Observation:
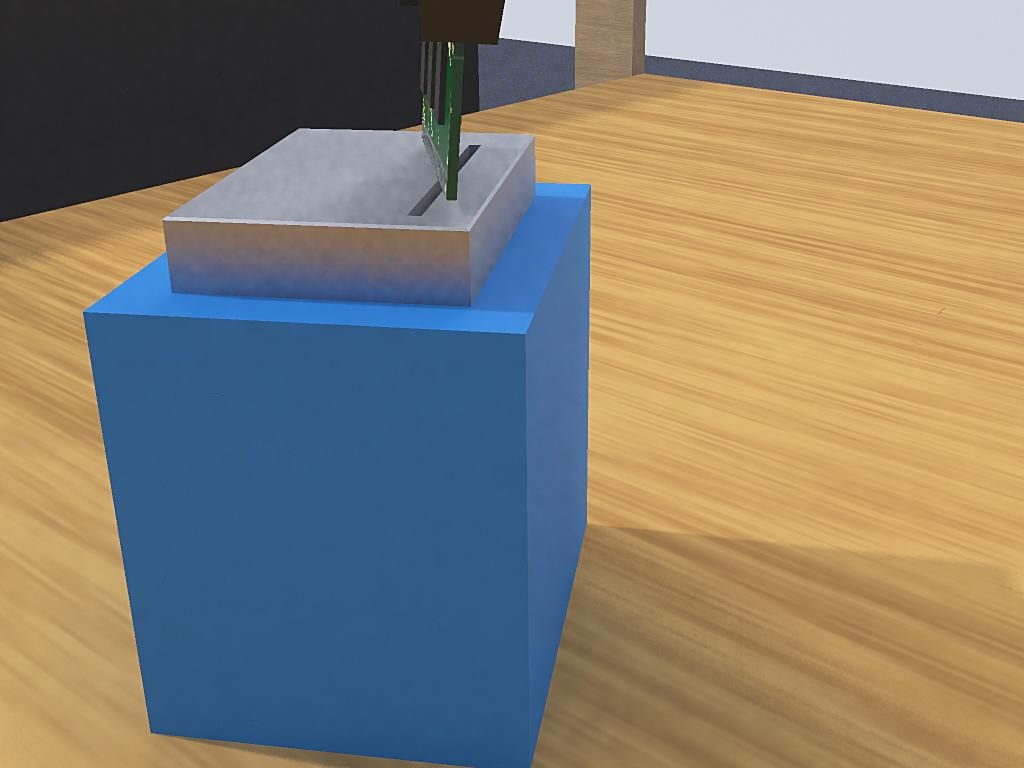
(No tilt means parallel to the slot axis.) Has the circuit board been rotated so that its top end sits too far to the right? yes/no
yes
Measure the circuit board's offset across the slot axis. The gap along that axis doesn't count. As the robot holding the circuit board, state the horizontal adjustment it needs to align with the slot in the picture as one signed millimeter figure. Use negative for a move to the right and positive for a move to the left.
-2 mm
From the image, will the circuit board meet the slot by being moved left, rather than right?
No
